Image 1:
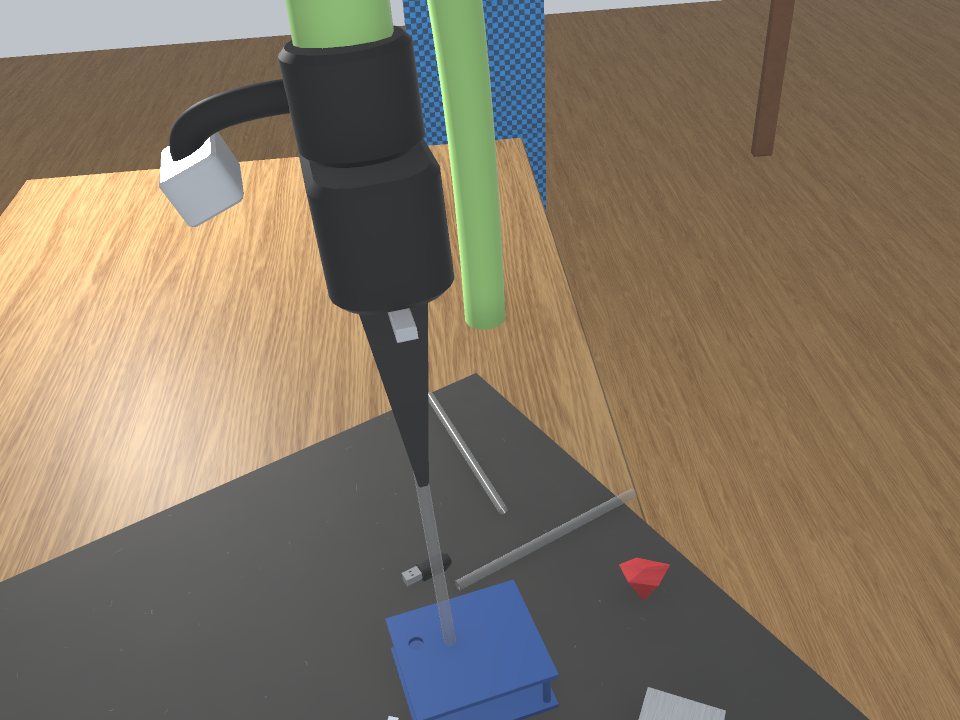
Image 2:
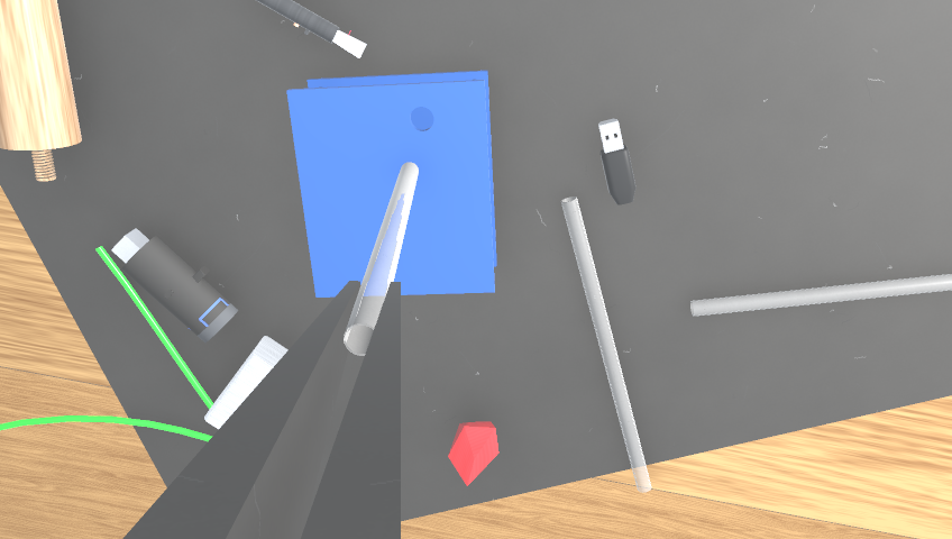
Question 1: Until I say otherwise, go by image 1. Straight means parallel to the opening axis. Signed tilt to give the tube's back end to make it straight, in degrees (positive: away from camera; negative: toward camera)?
-4.0°
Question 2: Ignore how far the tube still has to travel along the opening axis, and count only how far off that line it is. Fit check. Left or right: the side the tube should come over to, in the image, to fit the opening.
Left
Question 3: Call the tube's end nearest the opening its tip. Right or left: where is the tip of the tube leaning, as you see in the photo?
right
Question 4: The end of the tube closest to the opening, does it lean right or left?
It leans right.
